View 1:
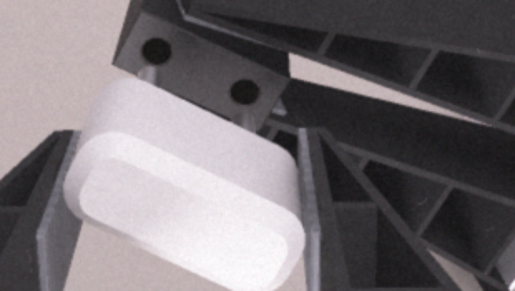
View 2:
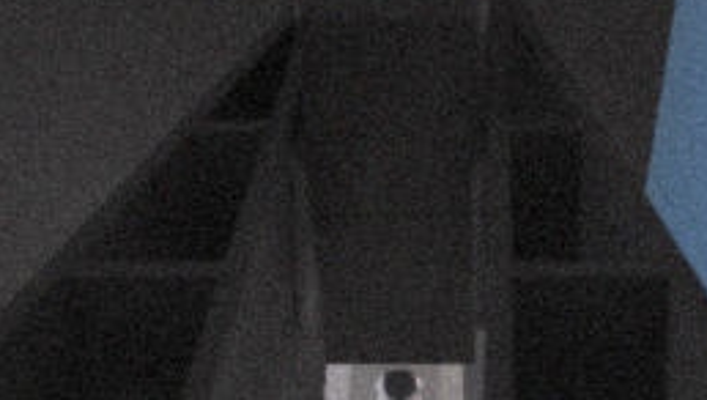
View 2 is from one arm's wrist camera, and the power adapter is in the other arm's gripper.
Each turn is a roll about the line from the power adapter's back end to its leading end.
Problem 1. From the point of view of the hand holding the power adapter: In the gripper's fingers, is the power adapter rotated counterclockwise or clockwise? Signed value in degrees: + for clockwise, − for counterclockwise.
28.3
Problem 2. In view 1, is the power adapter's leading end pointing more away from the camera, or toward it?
away
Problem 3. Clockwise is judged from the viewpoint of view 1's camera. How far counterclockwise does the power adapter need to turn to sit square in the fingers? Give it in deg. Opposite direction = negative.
28.3
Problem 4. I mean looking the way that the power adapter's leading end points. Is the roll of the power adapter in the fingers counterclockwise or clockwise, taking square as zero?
clockwise
